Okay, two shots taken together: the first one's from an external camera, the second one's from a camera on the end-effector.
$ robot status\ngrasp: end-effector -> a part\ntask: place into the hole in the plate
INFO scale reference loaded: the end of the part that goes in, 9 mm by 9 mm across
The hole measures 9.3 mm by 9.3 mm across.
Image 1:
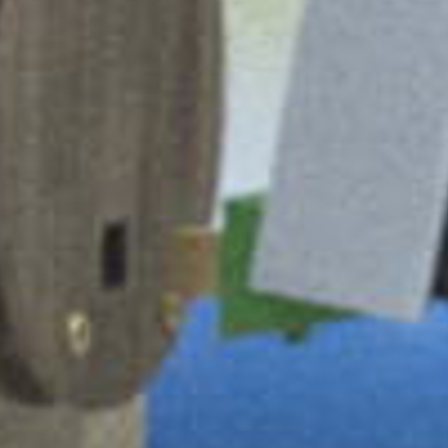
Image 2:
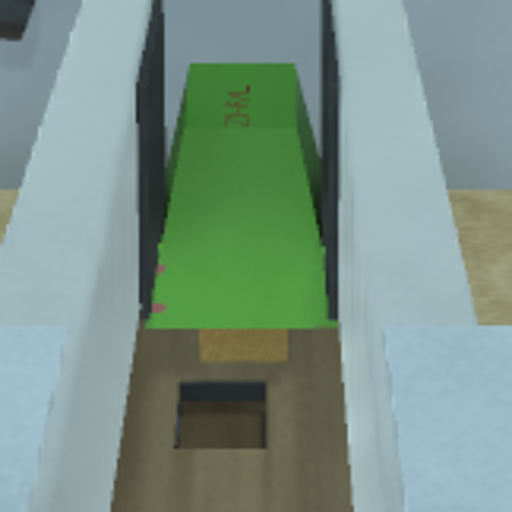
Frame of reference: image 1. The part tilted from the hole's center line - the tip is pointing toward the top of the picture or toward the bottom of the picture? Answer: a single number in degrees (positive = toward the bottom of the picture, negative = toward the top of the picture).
0
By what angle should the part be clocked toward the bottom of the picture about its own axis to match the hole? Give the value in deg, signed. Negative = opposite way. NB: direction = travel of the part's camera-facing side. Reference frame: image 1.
0
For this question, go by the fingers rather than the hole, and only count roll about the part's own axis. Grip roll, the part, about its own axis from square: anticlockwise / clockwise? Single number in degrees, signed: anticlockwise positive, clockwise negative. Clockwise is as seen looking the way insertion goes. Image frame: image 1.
0
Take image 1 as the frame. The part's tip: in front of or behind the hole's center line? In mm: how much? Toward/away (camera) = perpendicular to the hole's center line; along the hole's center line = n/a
2.5 mm in front
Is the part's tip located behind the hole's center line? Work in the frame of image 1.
No
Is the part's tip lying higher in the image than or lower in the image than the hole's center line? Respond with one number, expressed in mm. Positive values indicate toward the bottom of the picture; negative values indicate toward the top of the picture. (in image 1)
0.3
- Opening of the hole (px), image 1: [114, 256]
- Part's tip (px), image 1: [180, 261]
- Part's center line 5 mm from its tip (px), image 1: [214, 263]
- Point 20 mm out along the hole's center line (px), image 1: [248, 263]
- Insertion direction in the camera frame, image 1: [-0.86, -0.09, 0.50]
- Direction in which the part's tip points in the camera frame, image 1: [-0.86, -0.08, 0.50]
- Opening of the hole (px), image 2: [222, 414]
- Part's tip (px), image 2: [244, 332]
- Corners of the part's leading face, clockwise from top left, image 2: [205, 305], [284, 304], [285, 361], [202, 362]
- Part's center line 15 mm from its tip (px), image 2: [242, 215]
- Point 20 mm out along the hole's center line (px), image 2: [219, 262]
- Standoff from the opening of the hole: 10.9 mm
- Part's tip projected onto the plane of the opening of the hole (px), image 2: [245, 413]
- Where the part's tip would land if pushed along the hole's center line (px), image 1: [107, 258]
